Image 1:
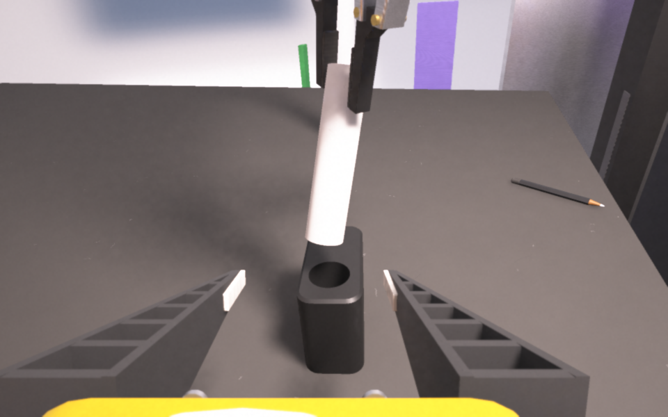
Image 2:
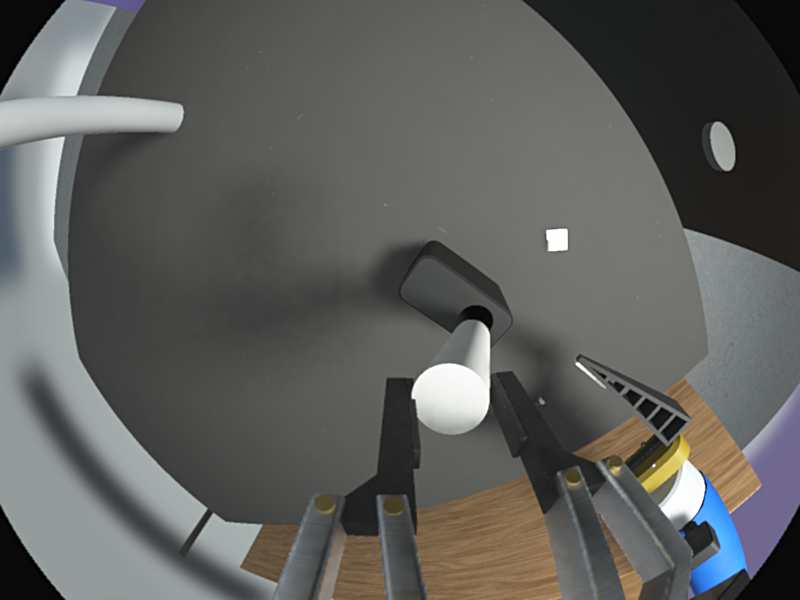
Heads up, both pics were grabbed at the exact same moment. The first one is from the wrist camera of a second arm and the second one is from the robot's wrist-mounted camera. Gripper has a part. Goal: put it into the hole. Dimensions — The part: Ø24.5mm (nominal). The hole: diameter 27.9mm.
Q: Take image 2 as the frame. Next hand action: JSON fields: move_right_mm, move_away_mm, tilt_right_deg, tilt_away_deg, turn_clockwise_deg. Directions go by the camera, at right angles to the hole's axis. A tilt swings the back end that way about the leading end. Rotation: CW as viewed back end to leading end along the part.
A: {"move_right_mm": 4.1, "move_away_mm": 1.2, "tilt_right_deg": 4, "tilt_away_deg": 19, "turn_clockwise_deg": 0}
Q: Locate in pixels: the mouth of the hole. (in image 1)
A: [329, 274]
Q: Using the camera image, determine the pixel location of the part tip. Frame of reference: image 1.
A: [324, 238]
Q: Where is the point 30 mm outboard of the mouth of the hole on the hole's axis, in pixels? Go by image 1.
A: [326, 236]
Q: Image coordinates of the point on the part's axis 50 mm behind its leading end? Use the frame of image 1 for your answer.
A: [335, 162]
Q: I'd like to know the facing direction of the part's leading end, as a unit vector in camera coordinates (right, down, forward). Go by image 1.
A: [-0.14, 0.96, 0.22]
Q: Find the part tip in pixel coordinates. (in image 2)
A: [471, 337]
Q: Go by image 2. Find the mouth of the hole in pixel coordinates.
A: [475, 321]
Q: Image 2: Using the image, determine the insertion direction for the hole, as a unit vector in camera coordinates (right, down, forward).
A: [0.18, -0.37, 0.91]
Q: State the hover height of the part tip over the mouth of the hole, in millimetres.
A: 25.8 mm
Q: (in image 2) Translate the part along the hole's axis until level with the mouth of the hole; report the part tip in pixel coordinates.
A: [469, 321]
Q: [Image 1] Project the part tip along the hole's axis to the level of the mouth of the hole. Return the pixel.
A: [326, 270]
